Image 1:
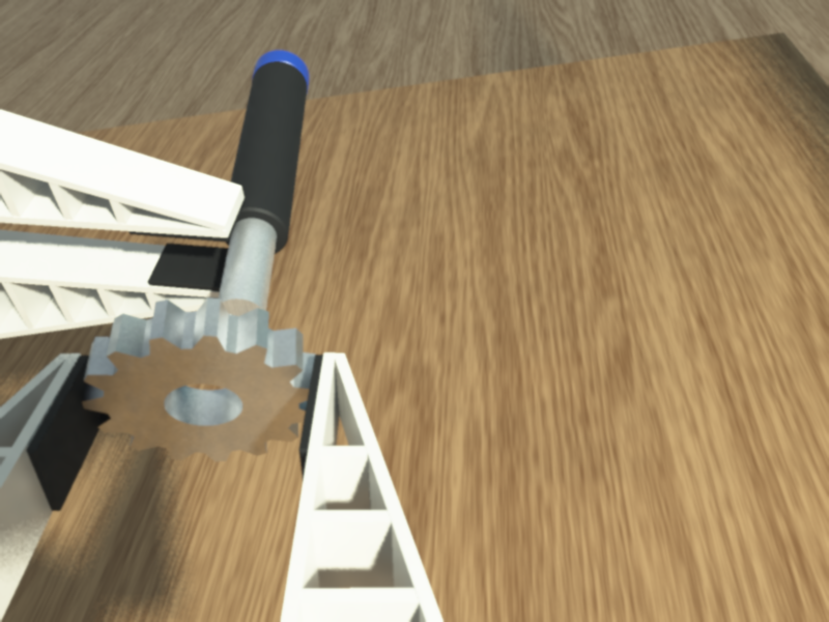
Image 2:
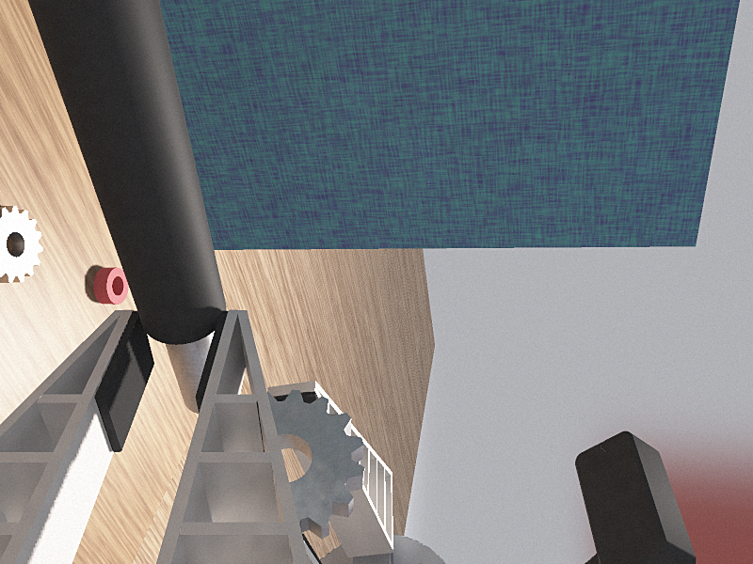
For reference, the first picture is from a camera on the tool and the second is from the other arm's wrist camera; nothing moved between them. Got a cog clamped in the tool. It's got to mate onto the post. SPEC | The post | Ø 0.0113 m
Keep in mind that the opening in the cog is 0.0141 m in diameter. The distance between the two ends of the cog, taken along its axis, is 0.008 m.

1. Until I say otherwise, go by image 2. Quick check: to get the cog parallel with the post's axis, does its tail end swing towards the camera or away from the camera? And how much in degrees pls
towards, 5 deg
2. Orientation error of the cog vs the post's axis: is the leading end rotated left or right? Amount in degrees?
right, 1 deg
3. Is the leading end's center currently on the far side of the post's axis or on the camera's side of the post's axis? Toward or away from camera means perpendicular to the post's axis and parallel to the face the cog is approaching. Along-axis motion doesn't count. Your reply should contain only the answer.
camera's side
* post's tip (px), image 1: (240, 315)
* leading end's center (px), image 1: (207, 369)
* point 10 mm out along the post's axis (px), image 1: (234, 348)
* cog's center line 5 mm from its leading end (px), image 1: (205, 391)
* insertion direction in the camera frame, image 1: [-0.02, -0.74, 0.67]
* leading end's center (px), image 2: (285, 457)
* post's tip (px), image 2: (207, 394)
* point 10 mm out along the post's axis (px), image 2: (214, 418)
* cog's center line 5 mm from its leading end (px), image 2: (286, 466)
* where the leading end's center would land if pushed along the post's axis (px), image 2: (274, 394)
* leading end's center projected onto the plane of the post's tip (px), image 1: (227, 266)
